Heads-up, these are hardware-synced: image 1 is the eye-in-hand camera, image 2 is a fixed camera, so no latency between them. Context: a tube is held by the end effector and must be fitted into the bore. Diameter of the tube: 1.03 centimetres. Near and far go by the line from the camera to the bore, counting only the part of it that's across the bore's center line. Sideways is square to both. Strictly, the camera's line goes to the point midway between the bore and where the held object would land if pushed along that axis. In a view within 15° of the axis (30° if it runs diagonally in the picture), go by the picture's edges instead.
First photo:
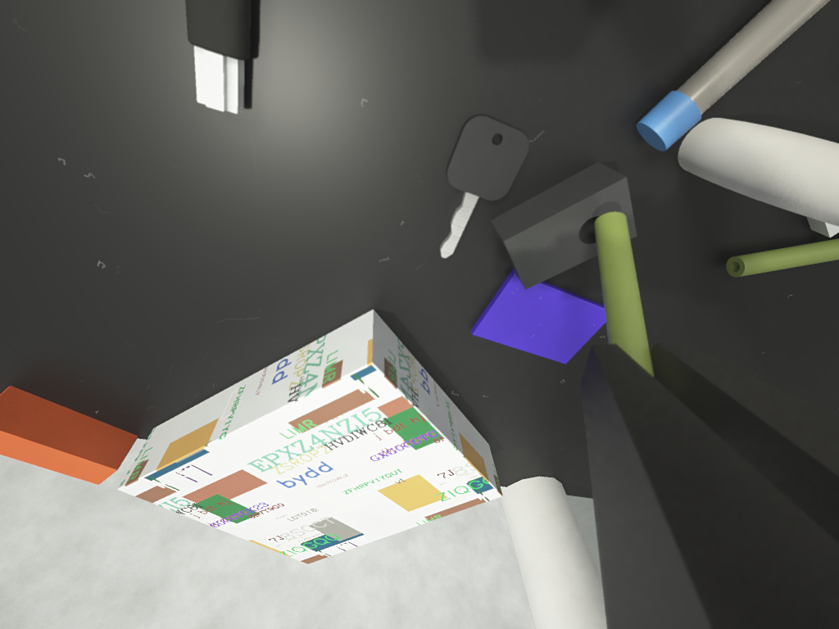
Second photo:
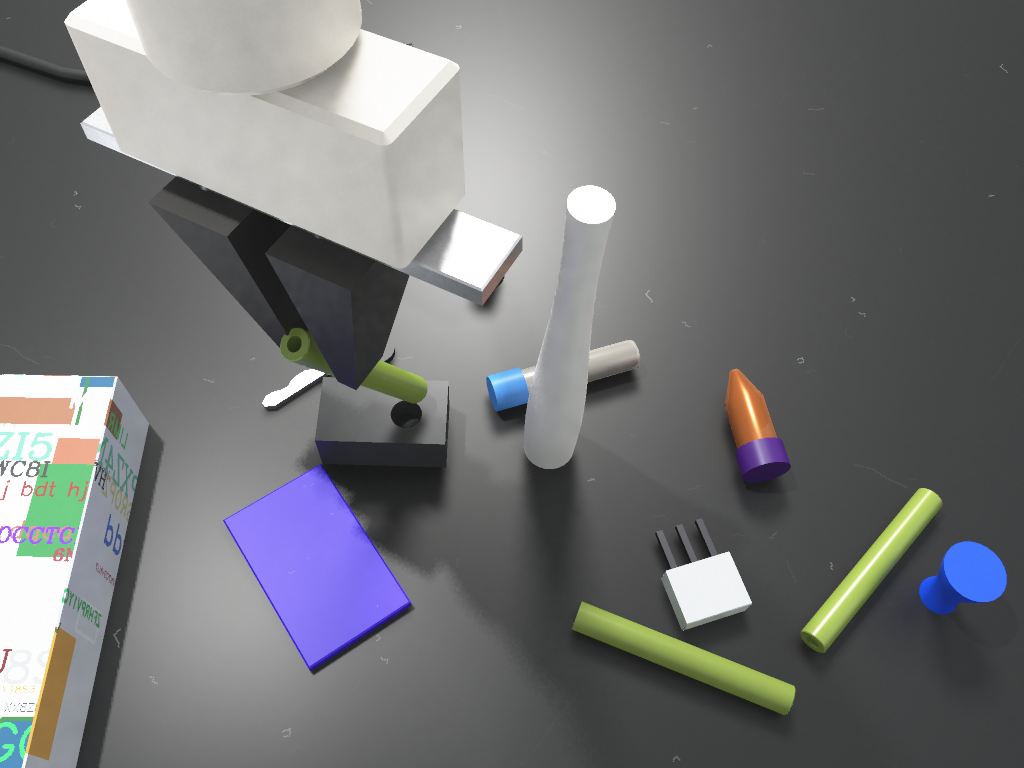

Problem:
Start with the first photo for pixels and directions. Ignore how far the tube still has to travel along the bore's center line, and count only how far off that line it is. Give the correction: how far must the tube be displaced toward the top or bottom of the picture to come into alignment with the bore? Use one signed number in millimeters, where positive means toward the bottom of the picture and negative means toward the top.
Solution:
+5.6 mm
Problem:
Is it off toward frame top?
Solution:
Yes
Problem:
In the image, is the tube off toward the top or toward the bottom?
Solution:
Top
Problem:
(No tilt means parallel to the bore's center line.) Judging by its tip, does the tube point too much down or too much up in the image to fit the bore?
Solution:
up
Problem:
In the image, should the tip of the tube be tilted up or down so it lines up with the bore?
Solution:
down
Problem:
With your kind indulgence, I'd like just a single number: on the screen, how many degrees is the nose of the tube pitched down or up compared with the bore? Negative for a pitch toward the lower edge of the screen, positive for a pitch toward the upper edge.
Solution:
+29°
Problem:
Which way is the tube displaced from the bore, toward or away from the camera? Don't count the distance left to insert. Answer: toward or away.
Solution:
toward
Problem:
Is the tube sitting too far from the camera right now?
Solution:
No
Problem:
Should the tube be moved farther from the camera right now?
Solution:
Yes
